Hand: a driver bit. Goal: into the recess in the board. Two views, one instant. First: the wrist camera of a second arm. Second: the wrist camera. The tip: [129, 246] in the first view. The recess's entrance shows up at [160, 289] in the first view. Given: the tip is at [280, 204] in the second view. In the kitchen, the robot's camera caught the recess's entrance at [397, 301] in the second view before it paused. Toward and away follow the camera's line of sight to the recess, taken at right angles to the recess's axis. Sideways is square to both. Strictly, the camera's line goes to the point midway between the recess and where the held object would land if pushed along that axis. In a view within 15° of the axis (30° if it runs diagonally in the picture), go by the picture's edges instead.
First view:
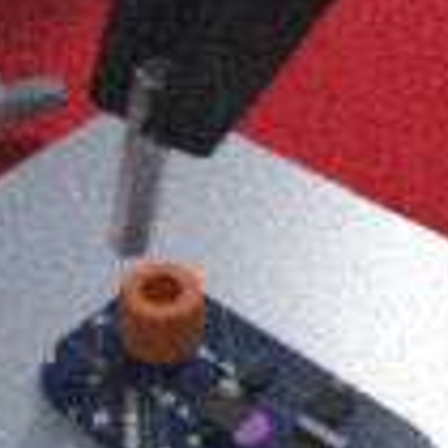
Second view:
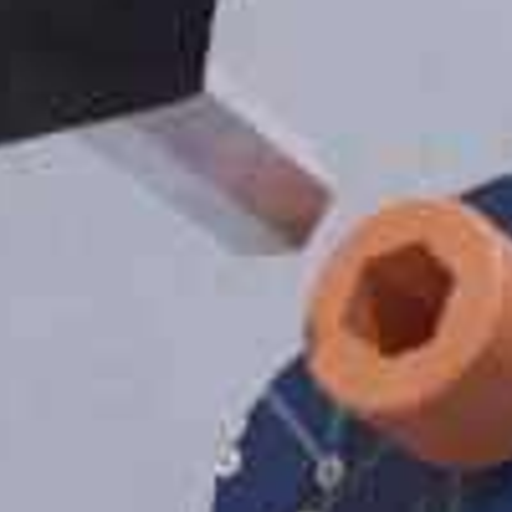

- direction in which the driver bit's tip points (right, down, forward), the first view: [-0.15, 0.78, 0.61]
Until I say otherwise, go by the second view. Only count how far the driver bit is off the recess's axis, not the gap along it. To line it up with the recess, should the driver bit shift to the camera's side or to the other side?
the camera's side
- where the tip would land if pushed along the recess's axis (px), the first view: [129, 272]
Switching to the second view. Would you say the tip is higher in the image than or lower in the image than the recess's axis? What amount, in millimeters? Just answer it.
higher, 0.6 mm
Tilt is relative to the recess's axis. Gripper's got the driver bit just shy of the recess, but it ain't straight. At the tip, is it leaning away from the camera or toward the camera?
Away
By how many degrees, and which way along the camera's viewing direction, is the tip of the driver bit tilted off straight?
9° away from the camera
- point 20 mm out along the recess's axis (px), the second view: [195, 154]
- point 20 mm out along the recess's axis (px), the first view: [160, 195]
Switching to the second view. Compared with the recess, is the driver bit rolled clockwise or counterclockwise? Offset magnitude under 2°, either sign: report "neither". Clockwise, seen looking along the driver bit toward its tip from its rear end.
clockwise
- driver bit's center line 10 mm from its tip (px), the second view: [197, 139]
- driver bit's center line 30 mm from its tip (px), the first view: [153, 107]
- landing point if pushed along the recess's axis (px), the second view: [336, 245]
